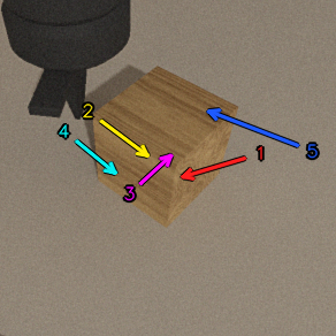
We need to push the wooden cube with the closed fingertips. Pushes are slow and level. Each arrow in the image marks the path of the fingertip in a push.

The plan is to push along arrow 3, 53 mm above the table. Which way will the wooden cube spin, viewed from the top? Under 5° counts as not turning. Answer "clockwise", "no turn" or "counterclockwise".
counterclockwise
